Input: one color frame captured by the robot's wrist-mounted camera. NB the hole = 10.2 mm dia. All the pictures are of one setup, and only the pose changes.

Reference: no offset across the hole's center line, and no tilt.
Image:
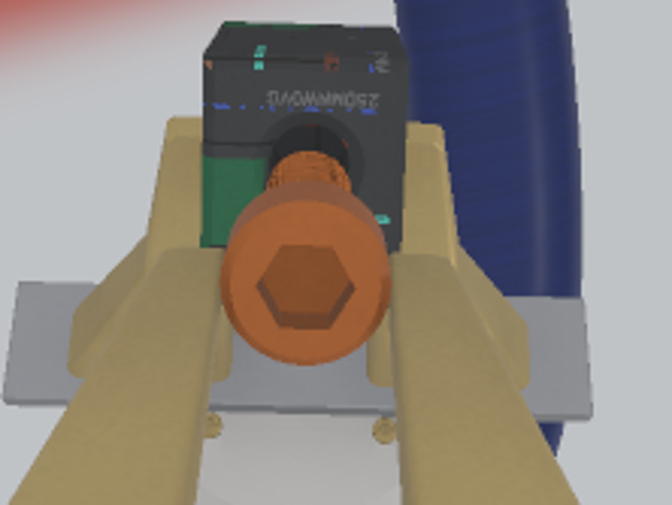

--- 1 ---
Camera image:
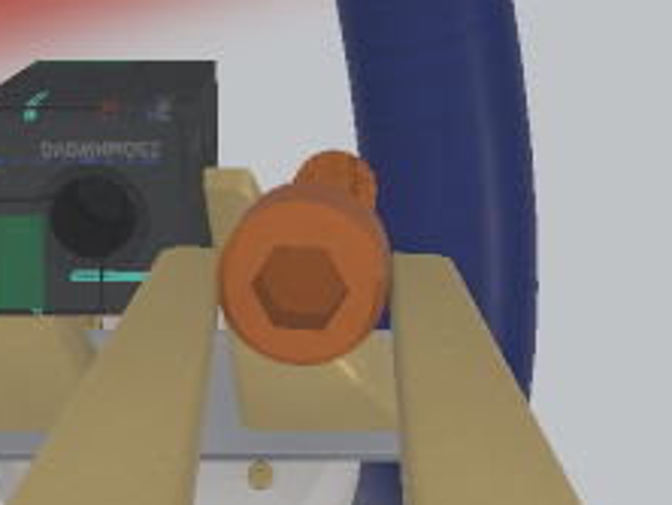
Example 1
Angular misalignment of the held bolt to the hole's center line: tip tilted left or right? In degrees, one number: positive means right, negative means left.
6
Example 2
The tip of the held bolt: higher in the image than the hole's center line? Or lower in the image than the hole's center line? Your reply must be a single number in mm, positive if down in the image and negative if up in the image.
-4
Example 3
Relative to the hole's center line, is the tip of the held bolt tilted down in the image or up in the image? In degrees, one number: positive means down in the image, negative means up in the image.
0
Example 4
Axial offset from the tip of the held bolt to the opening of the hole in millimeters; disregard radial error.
1 mm

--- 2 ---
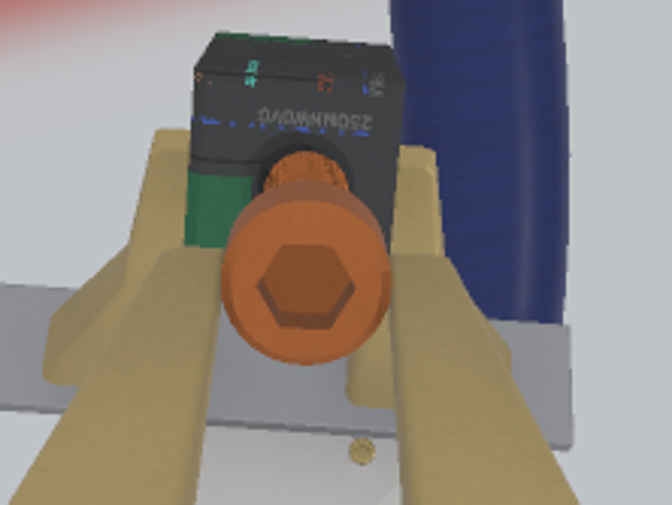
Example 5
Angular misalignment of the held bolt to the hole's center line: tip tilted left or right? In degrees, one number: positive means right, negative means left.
-1
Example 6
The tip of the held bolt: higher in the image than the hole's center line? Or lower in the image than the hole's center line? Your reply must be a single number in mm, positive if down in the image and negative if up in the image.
-2
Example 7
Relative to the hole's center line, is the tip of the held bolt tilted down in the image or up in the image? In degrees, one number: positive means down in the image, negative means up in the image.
0
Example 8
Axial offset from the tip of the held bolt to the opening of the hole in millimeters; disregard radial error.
Can't tell exactly when looking along the axis: probably 0 to 13 mm. A side view would settle it.

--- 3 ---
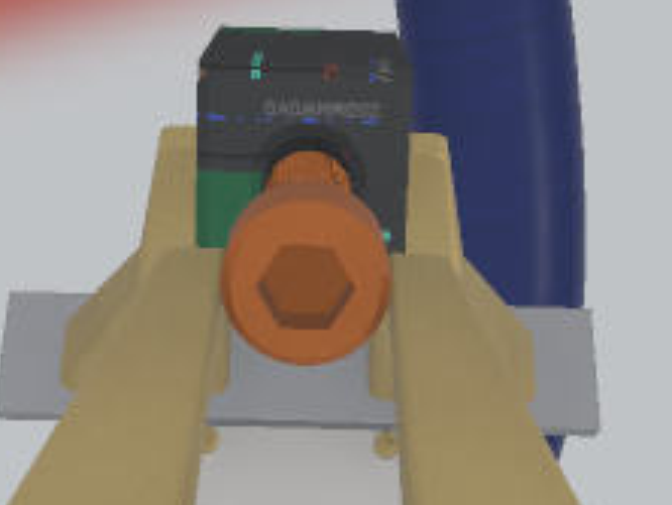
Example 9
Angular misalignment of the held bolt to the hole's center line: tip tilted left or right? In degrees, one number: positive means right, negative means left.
0
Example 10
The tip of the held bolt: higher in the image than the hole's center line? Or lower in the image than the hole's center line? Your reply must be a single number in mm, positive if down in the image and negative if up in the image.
0
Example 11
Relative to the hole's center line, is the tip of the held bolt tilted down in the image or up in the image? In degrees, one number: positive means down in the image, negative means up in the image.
0
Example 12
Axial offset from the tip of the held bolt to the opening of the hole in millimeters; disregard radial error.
Can't tell exactly when looking along the axis: probably 0 to 10 mm. A side view would settle it.

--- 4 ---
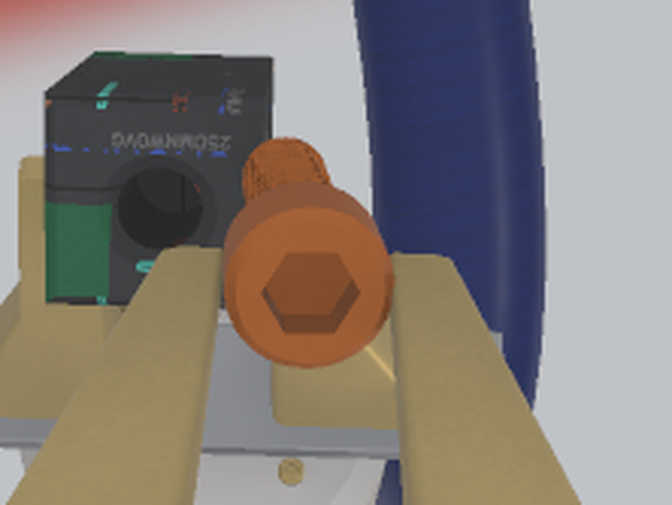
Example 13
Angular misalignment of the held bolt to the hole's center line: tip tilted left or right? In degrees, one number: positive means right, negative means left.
-5
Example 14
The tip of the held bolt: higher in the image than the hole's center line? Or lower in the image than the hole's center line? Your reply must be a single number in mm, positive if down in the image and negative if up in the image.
-5
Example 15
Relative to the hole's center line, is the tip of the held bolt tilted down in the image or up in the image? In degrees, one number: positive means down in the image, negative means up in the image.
-4
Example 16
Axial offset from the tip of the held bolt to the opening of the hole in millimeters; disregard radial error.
2 mm

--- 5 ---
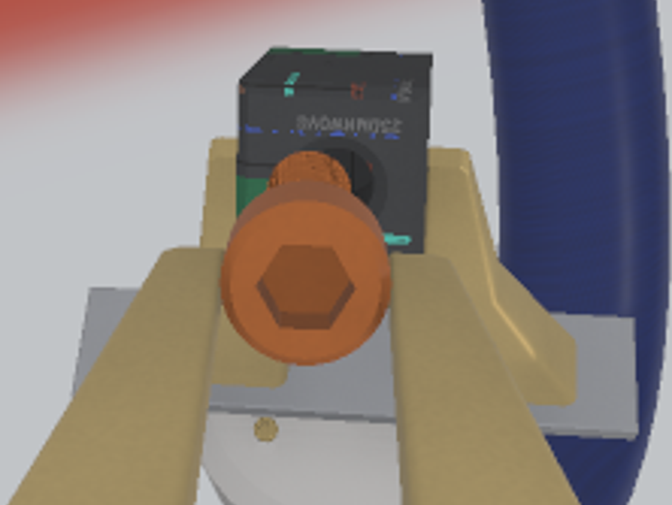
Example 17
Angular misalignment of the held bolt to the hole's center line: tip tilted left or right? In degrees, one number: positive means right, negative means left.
-5
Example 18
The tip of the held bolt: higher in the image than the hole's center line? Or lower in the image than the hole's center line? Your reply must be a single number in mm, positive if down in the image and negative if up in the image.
-5
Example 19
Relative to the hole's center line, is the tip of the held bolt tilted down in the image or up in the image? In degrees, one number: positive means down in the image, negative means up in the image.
0
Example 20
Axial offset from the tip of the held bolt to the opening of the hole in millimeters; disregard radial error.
Can't tell exactly when looking along the axis: probably 9 to 28 mm. A side view would settle it.

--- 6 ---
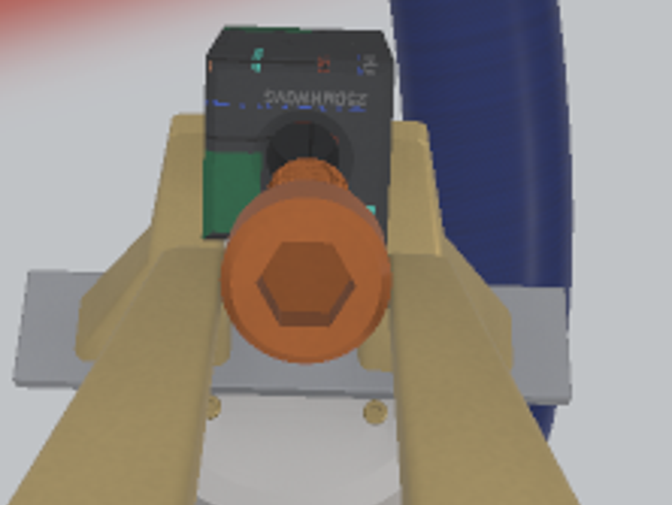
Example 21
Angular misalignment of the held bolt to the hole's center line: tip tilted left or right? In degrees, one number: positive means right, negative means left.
0
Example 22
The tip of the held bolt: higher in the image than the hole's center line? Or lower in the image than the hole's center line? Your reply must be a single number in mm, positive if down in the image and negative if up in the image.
-1
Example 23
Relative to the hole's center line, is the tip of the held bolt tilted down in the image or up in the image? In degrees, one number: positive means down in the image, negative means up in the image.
2
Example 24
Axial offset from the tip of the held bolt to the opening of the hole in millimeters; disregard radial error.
Can't tell exactly when looking along the axis: probably 13 to 32 mm. A side view would settle it.

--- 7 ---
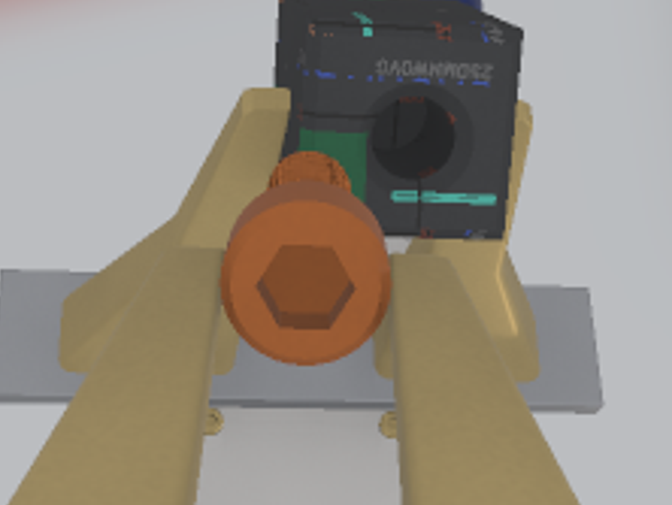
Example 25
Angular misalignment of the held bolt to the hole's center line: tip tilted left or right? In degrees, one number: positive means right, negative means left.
7
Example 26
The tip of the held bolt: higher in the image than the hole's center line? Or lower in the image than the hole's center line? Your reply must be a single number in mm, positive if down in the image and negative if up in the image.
5
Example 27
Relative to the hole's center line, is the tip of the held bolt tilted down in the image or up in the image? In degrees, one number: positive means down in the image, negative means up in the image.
0
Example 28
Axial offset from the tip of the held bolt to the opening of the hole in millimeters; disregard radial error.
2 mm
